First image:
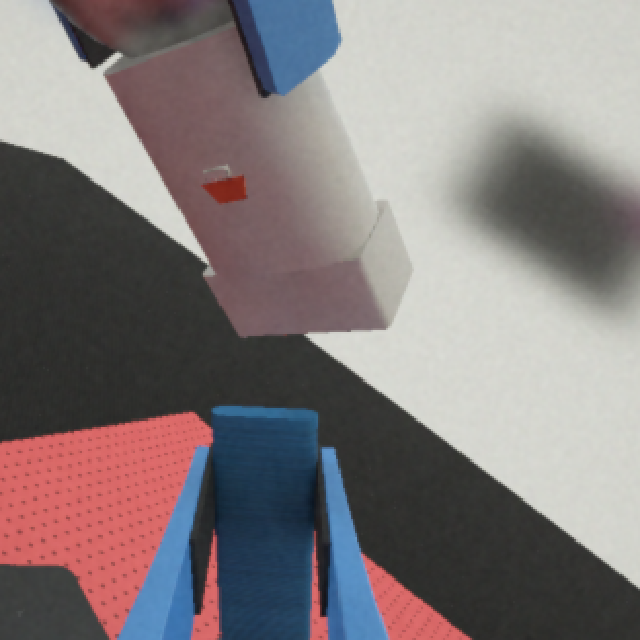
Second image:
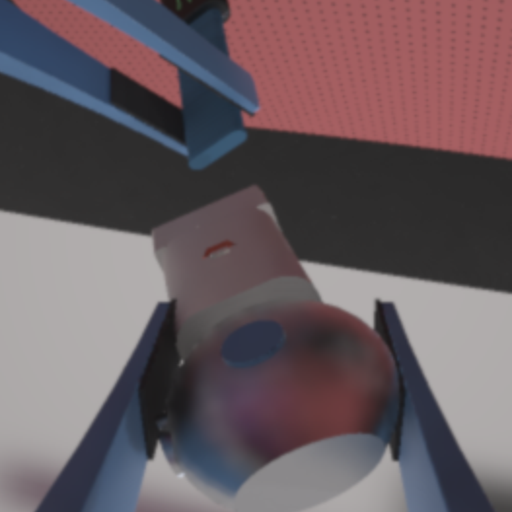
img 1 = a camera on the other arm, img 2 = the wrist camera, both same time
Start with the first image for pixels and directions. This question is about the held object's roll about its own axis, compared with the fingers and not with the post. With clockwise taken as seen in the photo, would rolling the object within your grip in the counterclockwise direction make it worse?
Yes
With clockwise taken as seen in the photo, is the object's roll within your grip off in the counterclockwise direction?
Yes
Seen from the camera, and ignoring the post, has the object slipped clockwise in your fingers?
No
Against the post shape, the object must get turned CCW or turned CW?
CCW
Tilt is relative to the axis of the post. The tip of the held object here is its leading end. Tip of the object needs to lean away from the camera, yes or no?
No
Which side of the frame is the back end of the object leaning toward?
Left
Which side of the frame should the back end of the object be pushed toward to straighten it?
Right
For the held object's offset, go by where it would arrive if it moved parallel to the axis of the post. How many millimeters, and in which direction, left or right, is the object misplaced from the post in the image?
10.4 mm, right
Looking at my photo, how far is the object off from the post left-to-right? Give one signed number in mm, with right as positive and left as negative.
+10.4 mm
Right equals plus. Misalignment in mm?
10.4 mm
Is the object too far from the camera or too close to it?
Too far from the camera, by 6.2 mm.
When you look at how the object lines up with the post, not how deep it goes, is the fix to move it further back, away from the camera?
No
